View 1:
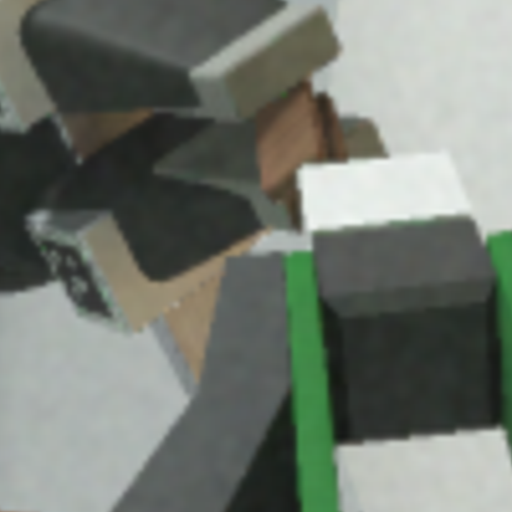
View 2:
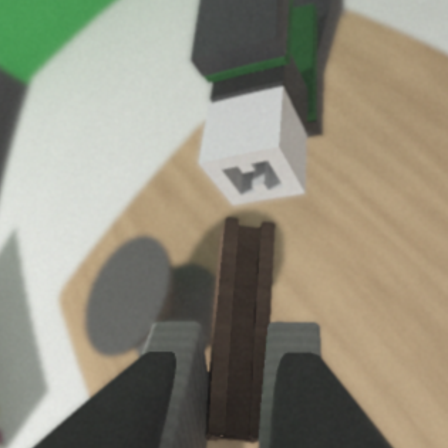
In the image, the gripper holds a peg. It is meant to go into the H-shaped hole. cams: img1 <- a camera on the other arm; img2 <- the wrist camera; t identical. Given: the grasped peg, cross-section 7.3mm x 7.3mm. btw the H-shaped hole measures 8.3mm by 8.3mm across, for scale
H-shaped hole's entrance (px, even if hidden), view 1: [378, 227]
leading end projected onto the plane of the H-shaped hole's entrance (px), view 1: [321, 254]
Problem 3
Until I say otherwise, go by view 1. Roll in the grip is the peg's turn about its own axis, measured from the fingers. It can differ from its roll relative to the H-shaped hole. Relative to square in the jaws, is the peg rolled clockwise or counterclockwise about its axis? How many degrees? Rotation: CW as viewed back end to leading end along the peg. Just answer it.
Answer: 13.9° clockwise
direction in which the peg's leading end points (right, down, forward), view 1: [0.05, 0.41, -0.91]
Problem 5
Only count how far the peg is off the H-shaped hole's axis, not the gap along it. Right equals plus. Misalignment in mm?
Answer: -6 mm
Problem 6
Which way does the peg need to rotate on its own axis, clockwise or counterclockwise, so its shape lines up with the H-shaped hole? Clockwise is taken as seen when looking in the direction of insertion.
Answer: counterclockwise
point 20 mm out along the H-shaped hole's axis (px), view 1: [357, 149]
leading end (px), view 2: [246, 229]
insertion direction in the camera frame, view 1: [0.05, 0.41, -0.91]
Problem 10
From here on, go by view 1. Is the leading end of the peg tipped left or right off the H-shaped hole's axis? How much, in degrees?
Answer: 0.0°
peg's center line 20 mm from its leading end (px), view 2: [238, 358]
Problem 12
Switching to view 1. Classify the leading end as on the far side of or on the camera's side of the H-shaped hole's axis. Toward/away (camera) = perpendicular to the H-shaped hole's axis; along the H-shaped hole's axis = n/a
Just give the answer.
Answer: far side
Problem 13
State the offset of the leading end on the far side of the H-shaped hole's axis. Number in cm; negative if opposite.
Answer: 0.2
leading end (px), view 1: [311, 197]
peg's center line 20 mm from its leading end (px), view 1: [298, 128]
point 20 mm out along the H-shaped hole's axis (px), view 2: [245, 283]
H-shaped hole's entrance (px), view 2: [253, 178]
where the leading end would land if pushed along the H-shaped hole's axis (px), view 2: [253, 157]
